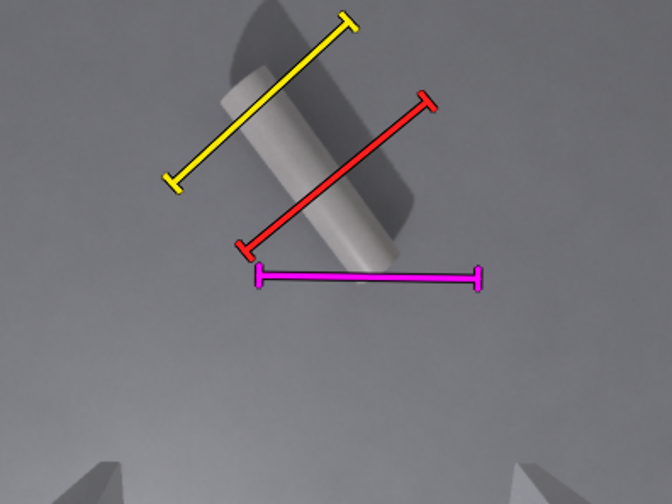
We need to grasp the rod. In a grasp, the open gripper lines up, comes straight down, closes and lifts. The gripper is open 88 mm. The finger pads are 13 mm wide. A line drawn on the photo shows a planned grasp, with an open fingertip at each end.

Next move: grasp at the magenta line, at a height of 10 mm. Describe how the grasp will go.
It slips out as the fingers close.
